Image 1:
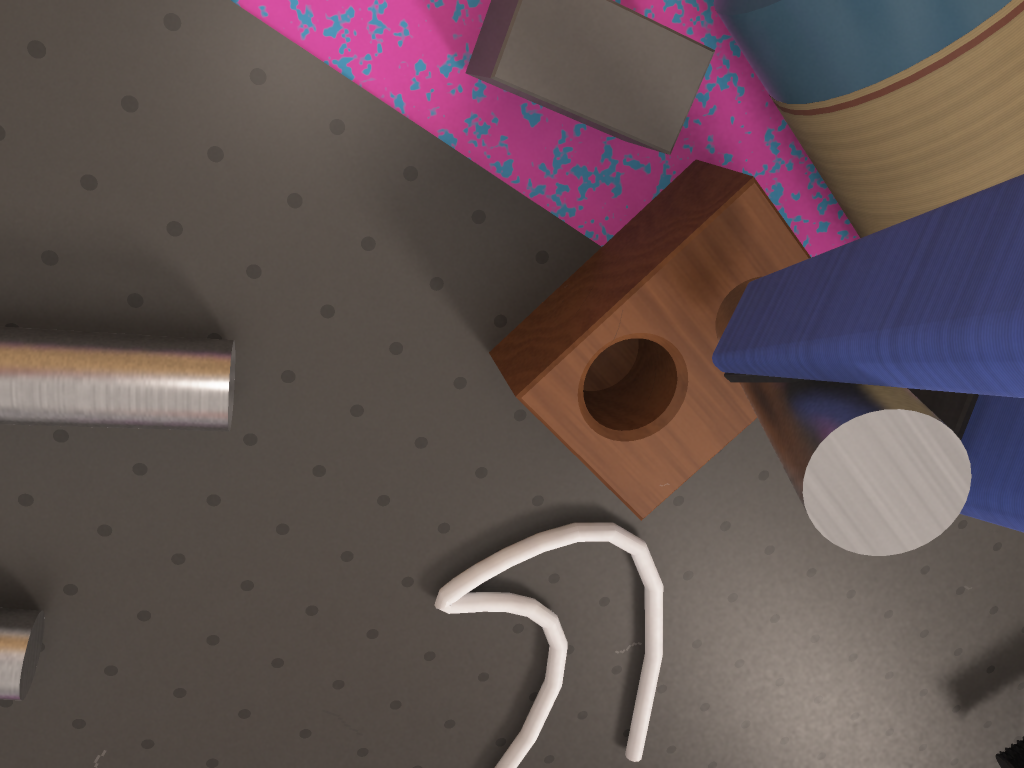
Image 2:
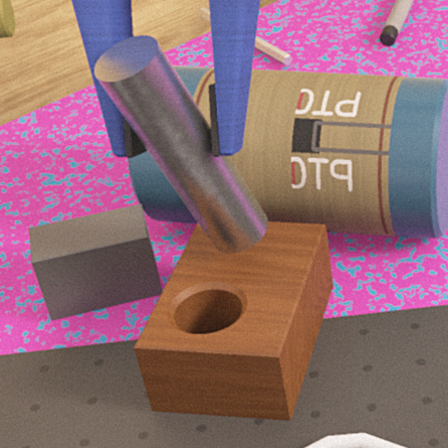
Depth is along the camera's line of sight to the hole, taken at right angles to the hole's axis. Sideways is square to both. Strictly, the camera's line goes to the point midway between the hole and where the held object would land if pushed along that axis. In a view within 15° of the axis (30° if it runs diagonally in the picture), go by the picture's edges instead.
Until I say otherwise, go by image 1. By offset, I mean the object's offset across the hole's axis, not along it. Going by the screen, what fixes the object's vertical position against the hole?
Bring it lower
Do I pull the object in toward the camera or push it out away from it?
Pull it in toward the camera, 9.6 mm.
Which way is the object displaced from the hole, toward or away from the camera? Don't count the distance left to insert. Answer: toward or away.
away
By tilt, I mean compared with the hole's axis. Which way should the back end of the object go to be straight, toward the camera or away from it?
Away from the camera, by 16°.
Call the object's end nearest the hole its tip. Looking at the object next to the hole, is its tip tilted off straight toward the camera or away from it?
Its tip is tilted off away from the camera.
